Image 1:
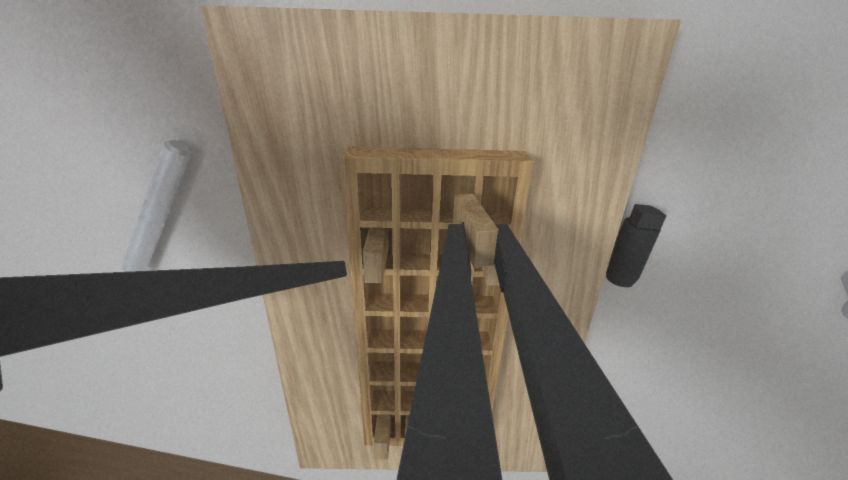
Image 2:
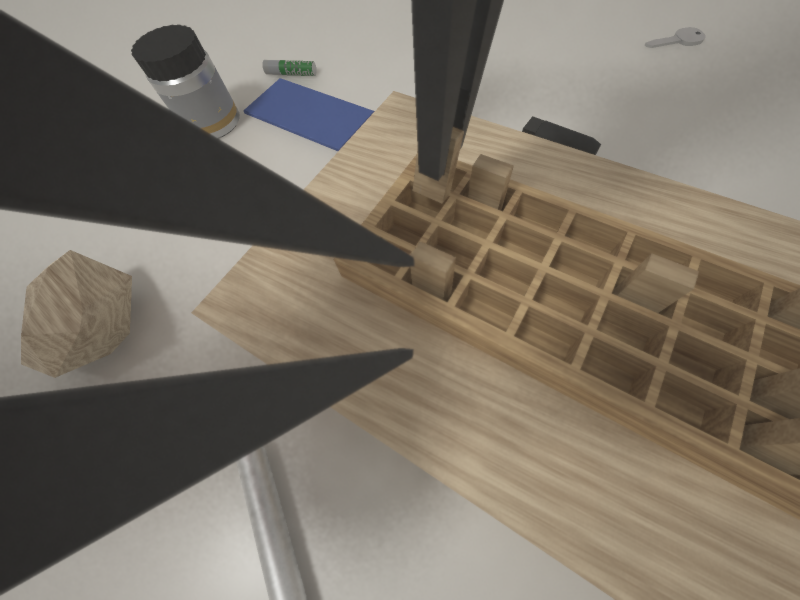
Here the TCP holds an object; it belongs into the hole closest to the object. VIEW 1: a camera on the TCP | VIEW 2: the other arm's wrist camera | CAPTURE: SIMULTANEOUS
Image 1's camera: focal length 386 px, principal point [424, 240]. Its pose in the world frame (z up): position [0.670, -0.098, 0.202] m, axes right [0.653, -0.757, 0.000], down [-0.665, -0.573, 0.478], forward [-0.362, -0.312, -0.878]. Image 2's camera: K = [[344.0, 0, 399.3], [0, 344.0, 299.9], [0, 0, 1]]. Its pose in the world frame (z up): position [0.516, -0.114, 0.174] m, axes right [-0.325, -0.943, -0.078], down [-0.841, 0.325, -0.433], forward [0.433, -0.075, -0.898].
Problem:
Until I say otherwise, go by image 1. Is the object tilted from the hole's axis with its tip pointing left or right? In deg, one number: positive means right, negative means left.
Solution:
-10
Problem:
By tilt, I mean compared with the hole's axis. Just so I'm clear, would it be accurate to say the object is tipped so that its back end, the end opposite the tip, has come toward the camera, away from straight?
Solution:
No
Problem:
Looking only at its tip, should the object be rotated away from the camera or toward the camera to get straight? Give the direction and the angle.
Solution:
Away from the camera, 6°
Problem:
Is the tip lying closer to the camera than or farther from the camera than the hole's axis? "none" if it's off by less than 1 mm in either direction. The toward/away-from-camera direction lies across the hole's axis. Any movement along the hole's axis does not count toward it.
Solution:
farther
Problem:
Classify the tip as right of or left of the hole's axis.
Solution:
right
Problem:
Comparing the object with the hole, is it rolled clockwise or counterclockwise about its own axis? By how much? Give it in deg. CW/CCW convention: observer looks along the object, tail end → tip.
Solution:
counterclockwise, 1°
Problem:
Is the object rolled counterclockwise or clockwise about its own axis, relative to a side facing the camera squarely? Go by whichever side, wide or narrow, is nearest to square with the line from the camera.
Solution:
clockwise
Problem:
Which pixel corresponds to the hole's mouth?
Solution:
[457, 199]
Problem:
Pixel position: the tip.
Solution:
[462, 210]
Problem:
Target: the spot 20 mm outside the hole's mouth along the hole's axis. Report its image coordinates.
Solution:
[460, 219]
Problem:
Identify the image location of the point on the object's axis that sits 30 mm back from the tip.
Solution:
[484, 246]
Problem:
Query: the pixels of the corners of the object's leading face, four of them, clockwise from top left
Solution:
[455, 195], [471, 194], [469, 224], [453, 226]
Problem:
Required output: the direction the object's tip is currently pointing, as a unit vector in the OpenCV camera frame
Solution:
[-0.19, -0.52, 0.84]
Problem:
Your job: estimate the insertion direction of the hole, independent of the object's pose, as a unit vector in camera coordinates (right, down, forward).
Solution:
[0.00, -0.48, 0.88]
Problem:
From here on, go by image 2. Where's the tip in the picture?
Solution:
[431, 193]
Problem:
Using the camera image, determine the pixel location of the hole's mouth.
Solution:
[422, 198]
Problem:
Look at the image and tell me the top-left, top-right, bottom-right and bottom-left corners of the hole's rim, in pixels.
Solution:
[410, 180], [450, 196], [435, 217], [394, 200]
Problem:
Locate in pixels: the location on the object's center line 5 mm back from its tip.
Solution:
[432, 184]
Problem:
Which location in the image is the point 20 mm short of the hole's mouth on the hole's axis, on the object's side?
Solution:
[421, 166]
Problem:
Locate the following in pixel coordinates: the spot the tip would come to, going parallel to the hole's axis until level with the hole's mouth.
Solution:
[431, 197]
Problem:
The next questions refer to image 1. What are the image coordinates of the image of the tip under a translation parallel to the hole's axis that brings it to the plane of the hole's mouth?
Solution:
[461, 207]
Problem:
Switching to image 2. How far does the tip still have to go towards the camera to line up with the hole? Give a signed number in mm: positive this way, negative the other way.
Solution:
0.2
